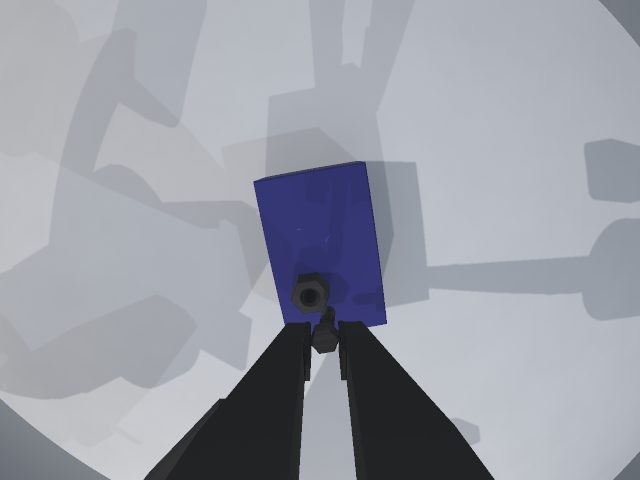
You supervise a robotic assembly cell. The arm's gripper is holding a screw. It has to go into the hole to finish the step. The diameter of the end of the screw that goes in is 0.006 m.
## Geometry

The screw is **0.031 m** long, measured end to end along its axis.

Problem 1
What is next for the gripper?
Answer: Swing the screw's tail end 4° right and 7° farther from the camera, pivoting on its tip. Move the screw 8.1 mm left and 4.8 mm closer to the camera. Then push it straight in.
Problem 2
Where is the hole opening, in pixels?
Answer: [310, 297]
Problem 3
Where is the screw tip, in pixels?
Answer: [328, 312]
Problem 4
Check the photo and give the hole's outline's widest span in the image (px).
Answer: 15 px
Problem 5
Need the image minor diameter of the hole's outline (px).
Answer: 13 px
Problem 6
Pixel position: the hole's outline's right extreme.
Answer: [317, 297]
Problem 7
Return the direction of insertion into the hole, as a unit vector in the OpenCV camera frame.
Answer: [0.01, -0.24, 0.97]
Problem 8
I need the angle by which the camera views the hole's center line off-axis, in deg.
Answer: 24°
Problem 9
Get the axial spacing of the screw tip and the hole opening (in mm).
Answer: 4.3 mm
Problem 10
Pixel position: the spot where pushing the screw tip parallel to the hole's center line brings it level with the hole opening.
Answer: [328, 307]
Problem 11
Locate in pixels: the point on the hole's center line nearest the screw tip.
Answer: [309, 301]
